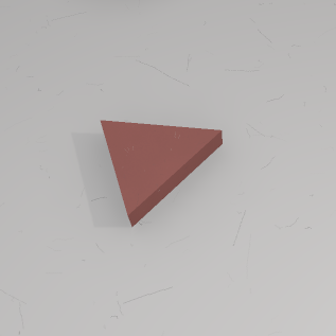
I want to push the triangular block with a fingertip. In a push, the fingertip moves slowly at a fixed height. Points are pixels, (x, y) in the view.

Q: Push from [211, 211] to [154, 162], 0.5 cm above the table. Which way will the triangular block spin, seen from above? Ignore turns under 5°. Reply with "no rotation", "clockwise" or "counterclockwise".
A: no rotation
